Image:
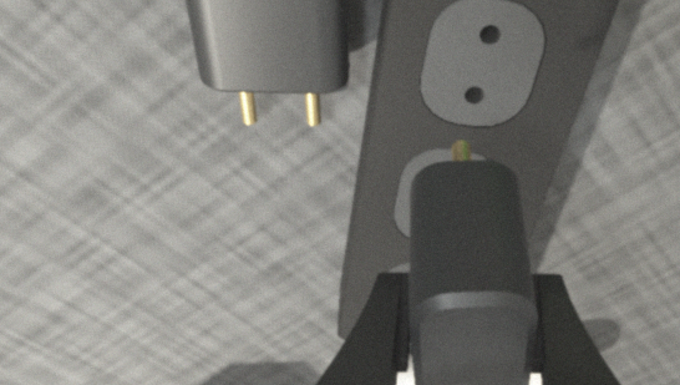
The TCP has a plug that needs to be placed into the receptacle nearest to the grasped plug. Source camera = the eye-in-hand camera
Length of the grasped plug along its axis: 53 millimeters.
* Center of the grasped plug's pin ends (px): [461, 177]
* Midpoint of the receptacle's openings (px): [482, 66]
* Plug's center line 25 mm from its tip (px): [466, 256]
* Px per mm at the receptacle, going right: 3.6
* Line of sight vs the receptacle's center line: 30°
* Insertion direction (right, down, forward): [-0.09, -0.68, 0.73]
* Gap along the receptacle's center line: 43.9 mm
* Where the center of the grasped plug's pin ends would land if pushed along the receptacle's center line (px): [448, 80]
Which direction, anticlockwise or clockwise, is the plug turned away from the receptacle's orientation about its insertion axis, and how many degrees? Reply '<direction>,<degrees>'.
anticlockwise,12
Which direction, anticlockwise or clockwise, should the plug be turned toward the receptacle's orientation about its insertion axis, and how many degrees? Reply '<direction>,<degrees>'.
clockwise,12
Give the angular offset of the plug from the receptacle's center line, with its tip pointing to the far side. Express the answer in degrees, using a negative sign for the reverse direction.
-3
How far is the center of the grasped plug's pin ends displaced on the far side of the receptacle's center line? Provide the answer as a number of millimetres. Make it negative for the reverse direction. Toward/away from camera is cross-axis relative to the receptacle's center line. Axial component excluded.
+2.6
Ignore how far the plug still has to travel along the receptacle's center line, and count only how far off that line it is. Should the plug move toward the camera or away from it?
toward
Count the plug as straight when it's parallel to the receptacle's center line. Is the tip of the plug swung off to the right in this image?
Yes.
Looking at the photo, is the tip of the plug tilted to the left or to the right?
To the right.
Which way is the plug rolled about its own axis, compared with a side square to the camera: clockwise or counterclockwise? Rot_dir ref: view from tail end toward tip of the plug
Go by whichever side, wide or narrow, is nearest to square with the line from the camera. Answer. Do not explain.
Clockwise
